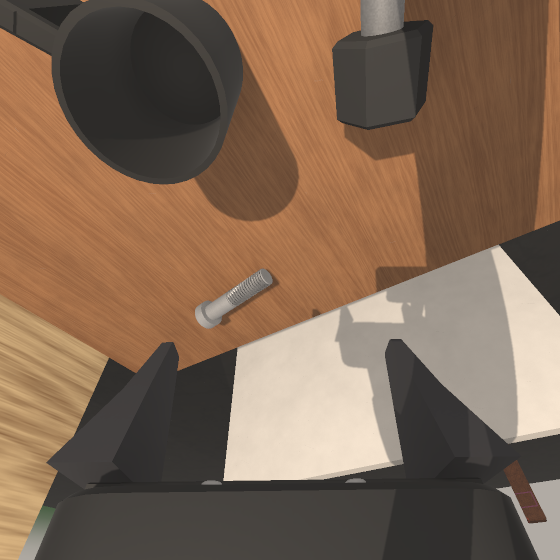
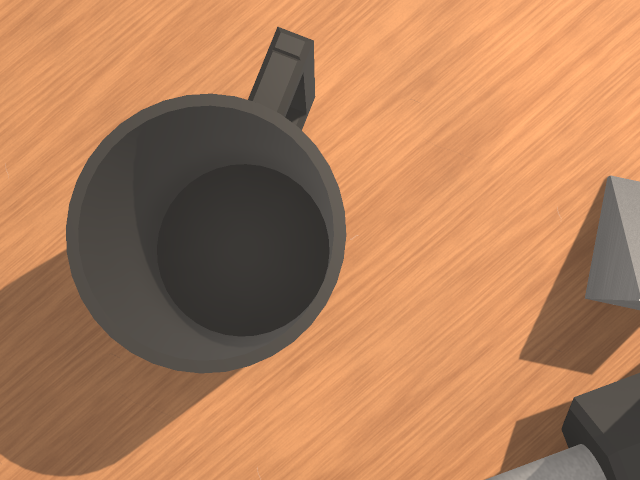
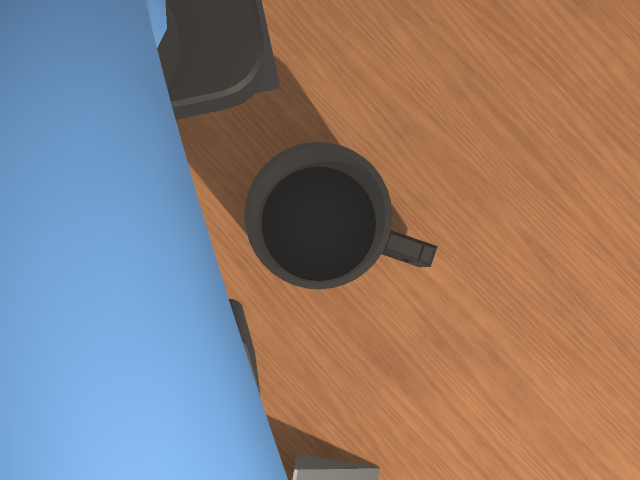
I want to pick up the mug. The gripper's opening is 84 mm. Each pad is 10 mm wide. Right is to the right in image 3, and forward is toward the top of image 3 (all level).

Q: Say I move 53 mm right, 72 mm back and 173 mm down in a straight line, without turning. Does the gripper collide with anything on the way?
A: Yes
